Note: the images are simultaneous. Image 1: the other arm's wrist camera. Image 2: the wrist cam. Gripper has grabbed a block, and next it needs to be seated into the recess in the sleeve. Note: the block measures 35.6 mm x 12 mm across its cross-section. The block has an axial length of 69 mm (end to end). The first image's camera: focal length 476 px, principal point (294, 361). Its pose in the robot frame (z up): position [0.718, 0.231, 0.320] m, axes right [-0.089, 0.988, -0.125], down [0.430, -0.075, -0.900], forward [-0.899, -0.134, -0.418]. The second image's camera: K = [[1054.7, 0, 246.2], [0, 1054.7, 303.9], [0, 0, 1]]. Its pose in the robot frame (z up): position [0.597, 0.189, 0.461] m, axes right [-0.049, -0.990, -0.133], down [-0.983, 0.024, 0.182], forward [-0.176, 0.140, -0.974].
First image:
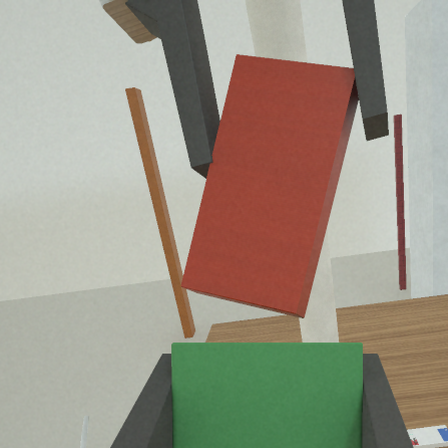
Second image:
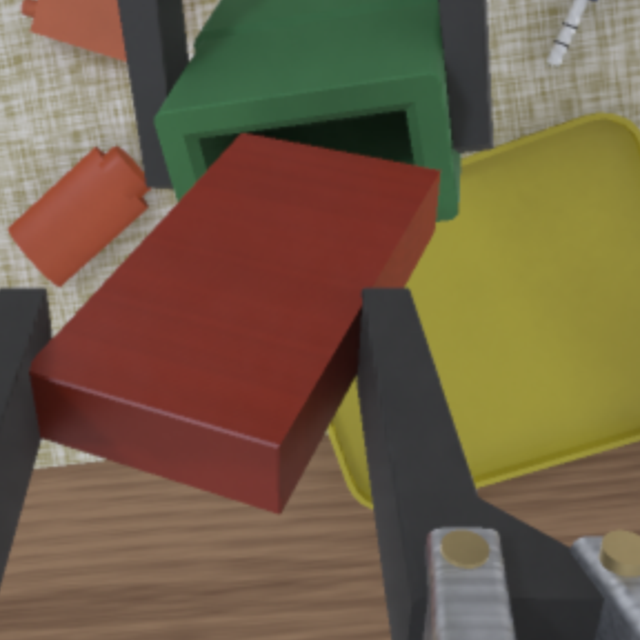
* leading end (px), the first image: (243, 303)
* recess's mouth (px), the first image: (269, 342)
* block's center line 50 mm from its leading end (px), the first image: (283, 136)
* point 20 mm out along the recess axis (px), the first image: (269, 275)
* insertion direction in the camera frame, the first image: [0.00, 1.00, 0.04]
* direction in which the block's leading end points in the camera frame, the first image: [-0.24, 0.97, 0.04]
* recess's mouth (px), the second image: (305, 167)
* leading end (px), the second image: (337, 181)
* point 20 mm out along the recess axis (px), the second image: (289, 219)
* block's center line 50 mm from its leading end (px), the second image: (212, 353)
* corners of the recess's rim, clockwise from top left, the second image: (195, 143), (405, 114), (417, 191), (215, 215)
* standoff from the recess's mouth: 12 mm
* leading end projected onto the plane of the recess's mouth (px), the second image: (344, 151)
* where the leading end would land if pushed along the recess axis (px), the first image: (243, 342)

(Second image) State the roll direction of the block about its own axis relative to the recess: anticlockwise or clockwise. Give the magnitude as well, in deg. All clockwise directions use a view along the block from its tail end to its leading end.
clockwise, 13°

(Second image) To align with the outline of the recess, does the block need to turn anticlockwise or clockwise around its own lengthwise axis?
anticlockwise

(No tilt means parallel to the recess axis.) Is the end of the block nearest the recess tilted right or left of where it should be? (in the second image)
right

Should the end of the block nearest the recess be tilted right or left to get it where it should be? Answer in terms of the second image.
left

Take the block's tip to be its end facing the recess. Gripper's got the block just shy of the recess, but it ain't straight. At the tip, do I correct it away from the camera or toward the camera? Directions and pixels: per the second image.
Away

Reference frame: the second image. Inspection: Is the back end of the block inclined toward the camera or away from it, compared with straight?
The back end is inclined 6° away from the camera.

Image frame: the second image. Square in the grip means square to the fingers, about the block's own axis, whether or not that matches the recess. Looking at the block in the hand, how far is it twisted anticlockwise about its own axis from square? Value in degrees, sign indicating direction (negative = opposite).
1

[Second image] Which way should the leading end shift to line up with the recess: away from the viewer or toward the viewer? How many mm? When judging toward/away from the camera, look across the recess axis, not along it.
away, 5 mm

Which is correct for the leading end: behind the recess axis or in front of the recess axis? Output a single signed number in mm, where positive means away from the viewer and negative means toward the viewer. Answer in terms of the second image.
-5

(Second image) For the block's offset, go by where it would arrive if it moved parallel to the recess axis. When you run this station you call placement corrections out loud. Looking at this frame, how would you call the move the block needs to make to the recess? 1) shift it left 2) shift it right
1

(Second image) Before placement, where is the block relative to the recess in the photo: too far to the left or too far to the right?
It's too far to the right.

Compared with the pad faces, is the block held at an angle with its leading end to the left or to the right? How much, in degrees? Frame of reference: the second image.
right, 24°

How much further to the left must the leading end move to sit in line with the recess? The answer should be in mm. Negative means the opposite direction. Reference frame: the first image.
-8

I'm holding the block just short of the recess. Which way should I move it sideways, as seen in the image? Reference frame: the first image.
Right.

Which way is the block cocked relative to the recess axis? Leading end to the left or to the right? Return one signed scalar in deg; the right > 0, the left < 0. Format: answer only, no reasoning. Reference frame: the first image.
-14

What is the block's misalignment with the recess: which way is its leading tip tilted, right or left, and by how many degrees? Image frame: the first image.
Left, 14 degrees
